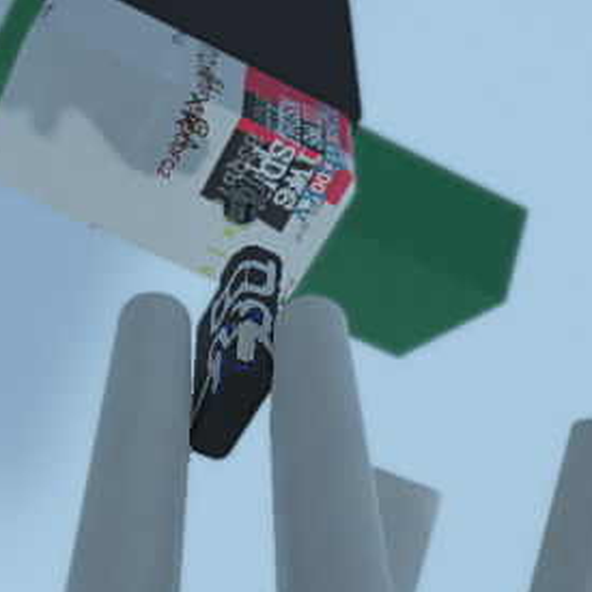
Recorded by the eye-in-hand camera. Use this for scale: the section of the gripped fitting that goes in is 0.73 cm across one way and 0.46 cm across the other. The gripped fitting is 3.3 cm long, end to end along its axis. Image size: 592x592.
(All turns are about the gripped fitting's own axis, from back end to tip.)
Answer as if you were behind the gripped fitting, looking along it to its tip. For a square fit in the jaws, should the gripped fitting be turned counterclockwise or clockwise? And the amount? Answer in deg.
counterclockwise, 25°
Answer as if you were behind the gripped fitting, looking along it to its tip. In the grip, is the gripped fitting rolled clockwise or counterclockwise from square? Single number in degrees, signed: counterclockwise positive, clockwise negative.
-25
